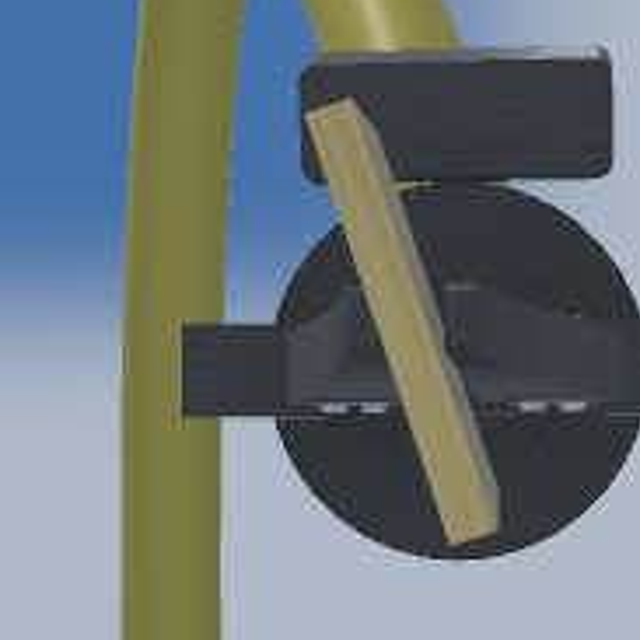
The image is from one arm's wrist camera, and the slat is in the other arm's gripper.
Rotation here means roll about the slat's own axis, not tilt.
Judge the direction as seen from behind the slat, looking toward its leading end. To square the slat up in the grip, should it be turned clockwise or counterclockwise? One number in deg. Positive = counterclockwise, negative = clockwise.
18

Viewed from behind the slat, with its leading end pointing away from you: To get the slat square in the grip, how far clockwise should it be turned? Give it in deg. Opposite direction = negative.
-18

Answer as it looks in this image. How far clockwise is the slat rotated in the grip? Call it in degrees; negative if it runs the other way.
-18

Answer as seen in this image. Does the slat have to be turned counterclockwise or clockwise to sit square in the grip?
clockwise
